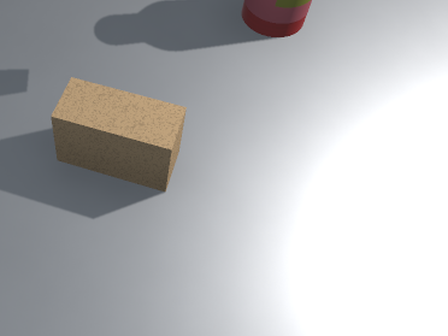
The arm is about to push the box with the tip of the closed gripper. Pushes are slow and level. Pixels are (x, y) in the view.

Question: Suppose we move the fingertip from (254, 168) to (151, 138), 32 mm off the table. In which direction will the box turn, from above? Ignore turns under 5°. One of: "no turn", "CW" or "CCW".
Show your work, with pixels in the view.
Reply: In the view, it goes mostly left.
The center of mass is at (118, 135). Projected to the push's height, it's at (118, 127).
The push's line passes through the center of mass.
Pushing left, through the center of mass, slides it with almost no turn.
Answer: no turn
